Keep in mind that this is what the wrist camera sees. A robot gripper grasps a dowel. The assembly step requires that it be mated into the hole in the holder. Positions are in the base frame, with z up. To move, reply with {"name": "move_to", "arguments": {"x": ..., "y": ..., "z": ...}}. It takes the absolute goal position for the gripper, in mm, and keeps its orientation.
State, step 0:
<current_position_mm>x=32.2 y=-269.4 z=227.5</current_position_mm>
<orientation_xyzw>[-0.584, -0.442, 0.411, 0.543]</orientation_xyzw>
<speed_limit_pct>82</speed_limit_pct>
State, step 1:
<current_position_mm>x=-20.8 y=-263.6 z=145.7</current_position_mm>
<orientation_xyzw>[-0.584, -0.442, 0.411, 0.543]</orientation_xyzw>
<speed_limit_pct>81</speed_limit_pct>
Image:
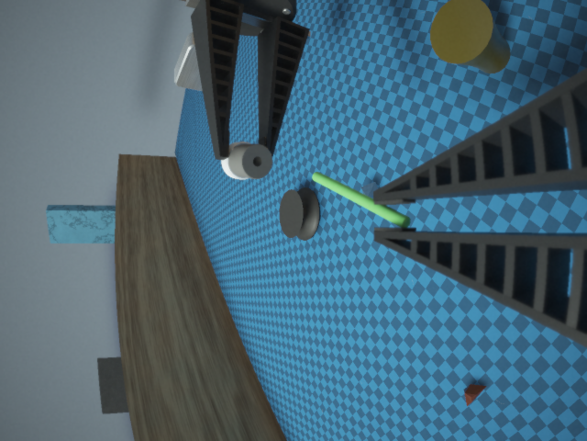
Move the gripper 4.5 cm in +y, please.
{"name": "move_to", "arguments": {"x": -20.8, "y": -218.6, "z": 145.7}}
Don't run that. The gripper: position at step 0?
x=32.2 y=-269.4 z=227.5
